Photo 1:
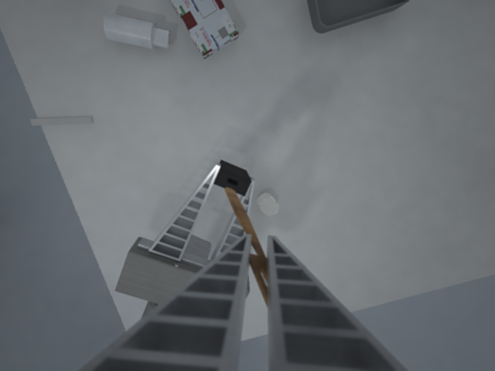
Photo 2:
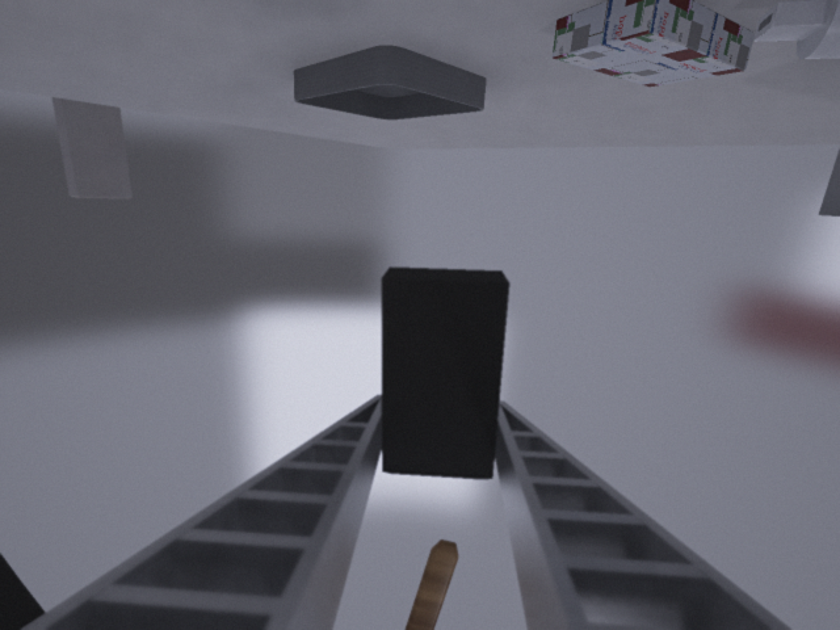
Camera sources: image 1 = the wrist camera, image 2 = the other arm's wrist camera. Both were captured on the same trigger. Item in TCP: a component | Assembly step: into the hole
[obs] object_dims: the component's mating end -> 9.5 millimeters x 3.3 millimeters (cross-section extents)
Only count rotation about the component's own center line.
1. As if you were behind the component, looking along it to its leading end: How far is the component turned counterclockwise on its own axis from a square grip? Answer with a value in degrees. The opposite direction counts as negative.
-28
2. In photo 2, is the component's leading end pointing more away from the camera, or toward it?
toward
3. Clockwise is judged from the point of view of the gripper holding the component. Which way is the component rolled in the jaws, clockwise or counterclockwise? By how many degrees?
clockwise, 28 deg
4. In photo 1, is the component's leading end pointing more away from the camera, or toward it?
away
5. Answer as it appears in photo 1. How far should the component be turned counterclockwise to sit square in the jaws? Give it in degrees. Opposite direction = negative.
28
